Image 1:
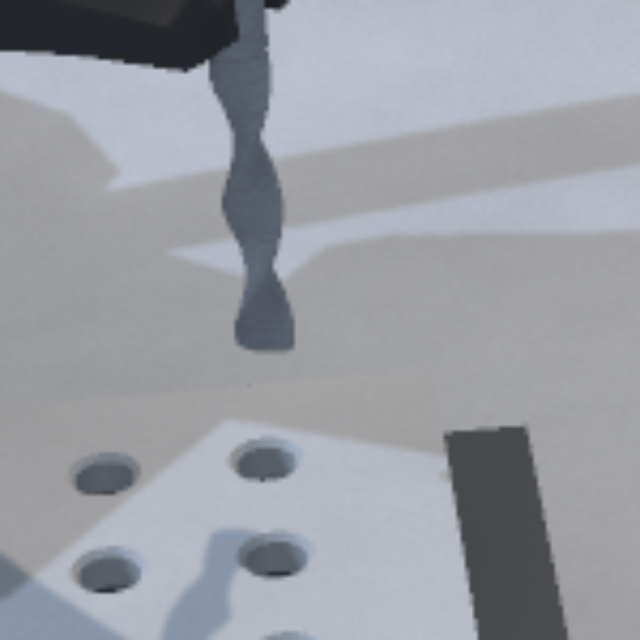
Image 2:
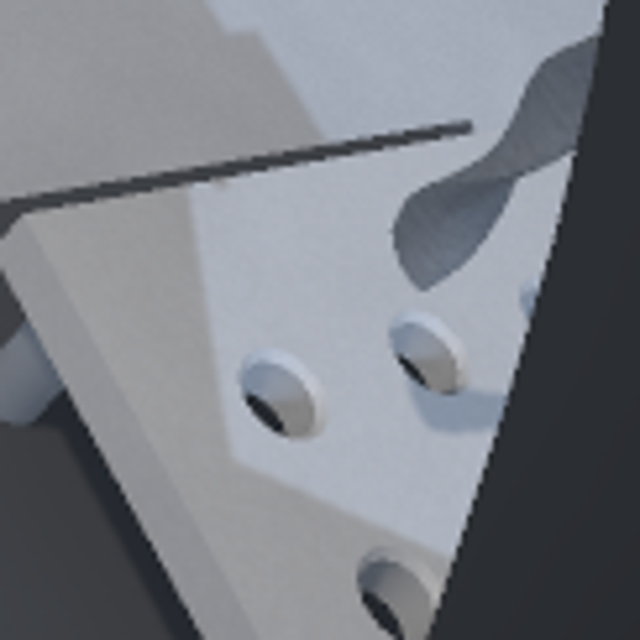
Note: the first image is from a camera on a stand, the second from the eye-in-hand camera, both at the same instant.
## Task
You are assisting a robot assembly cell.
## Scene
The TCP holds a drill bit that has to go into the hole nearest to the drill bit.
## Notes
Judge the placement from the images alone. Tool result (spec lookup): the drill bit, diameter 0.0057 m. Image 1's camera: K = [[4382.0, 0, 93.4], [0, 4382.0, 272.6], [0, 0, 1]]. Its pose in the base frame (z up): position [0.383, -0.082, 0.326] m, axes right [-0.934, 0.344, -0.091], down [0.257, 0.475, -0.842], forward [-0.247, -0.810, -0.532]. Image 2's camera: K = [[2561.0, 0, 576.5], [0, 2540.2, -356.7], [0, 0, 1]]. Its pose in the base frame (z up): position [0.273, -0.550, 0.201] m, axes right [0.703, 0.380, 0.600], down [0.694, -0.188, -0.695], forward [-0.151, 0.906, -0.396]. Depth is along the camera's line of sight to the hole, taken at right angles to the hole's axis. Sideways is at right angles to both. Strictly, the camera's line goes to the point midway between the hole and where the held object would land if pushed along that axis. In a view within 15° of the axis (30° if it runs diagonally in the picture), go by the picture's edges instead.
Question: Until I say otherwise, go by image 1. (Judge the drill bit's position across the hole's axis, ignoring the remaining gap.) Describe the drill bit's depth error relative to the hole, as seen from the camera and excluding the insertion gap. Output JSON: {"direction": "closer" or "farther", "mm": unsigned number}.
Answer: {"direction": "closer", "mm": 1}
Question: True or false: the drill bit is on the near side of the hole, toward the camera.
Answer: True
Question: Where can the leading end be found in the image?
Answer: (265, 344)
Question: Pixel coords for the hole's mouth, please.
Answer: (265, 459)
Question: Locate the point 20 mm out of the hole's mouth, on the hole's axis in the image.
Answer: (251, 284)
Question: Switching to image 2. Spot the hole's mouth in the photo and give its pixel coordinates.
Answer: (284, 393)
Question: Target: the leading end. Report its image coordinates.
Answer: (410, 256)
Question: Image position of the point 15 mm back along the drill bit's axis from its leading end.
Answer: (548, 118)
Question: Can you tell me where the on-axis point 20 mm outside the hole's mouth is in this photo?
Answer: (455, 217)
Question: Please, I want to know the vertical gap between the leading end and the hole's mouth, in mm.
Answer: 14 mm
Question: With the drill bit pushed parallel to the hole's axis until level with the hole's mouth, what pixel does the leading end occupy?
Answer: (292, 378)
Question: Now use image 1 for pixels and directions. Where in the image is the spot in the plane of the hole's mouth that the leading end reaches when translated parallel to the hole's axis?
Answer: (276, 466)
